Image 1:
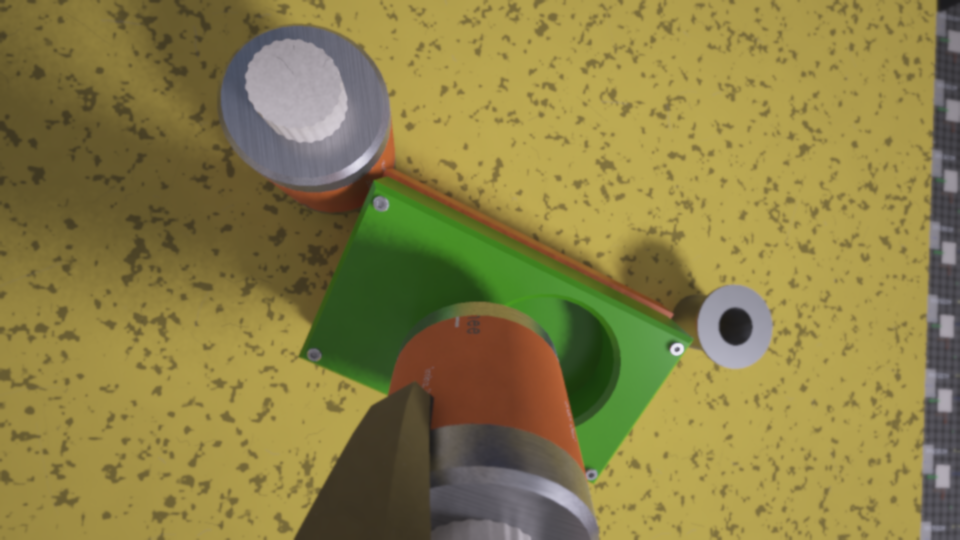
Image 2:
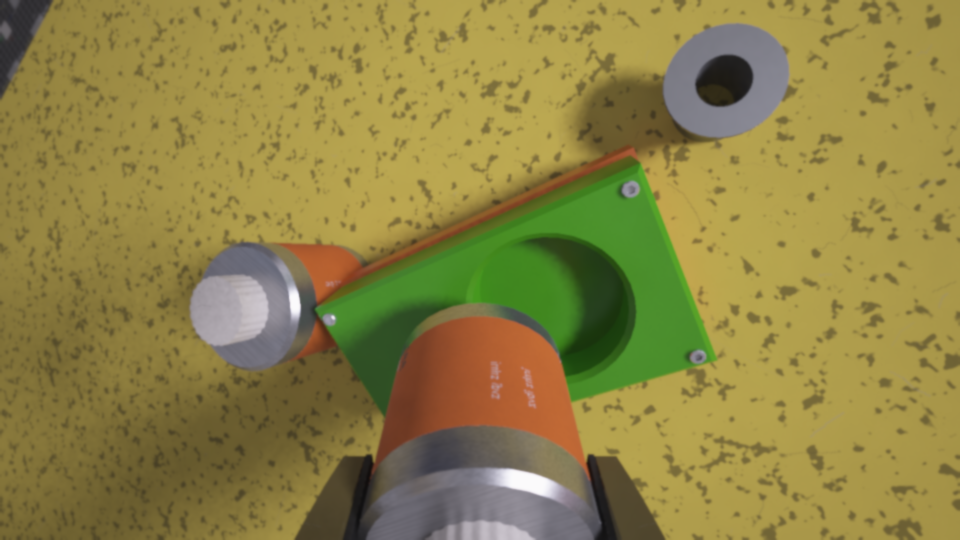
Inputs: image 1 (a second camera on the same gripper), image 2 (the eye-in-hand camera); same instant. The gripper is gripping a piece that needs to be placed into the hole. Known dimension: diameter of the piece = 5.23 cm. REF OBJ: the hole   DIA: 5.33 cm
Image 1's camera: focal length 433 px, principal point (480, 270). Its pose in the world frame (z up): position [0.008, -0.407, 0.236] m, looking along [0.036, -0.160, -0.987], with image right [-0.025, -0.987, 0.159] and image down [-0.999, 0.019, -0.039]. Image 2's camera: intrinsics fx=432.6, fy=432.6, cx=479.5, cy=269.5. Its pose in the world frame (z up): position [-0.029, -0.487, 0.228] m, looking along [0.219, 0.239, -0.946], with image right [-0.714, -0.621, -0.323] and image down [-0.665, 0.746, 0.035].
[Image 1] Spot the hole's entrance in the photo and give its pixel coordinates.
(542, 367)
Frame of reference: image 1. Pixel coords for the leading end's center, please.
(477, 364)
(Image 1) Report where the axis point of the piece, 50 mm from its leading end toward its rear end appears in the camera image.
(476, 511)
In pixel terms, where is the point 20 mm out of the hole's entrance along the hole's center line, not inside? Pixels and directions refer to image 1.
(552, 397)
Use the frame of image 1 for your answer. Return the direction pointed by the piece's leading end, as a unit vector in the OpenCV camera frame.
[0.00, -0.48, 0.88]
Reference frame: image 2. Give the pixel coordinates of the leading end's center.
(480, 365)
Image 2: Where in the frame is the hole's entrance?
(547, 314)
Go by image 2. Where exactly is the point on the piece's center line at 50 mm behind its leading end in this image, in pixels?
(480, 512)
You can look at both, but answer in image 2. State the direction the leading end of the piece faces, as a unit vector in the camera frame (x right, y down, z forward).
[0.00, -0.48, 0.88]
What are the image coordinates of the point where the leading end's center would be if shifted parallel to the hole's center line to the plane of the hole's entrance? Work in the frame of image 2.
(486, 345)
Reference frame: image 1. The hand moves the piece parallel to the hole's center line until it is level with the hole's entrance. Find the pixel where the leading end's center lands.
(477, 346)
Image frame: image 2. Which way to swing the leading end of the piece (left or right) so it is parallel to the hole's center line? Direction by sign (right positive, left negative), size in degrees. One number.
11.6
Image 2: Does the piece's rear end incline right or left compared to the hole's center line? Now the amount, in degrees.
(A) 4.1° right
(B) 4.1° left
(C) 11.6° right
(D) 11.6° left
C
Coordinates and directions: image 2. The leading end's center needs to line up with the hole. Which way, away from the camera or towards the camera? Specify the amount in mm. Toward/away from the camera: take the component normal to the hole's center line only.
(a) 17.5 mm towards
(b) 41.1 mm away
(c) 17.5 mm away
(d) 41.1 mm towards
a
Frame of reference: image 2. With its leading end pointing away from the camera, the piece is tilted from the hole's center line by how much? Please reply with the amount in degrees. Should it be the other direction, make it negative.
-6.4
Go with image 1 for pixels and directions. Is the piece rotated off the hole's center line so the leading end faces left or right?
right
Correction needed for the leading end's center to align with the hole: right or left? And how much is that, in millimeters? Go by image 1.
right, 22.2 mm
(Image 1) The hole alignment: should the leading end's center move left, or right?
right
